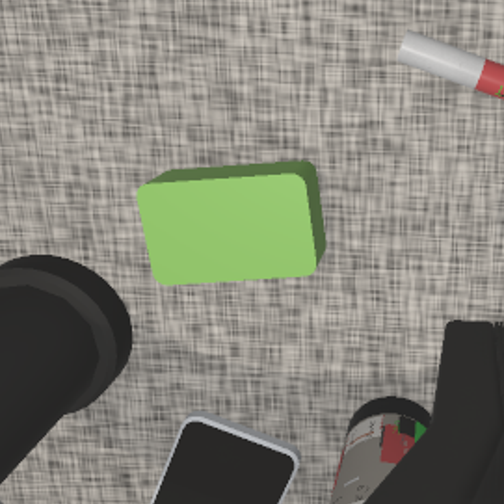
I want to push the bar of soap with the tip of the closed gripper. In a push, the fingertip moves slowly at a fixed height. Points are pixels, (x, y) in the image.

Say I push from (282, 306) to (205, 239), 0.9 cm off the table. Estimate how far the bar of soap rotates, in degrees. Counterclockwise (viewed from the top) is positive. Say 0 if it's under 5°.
-18
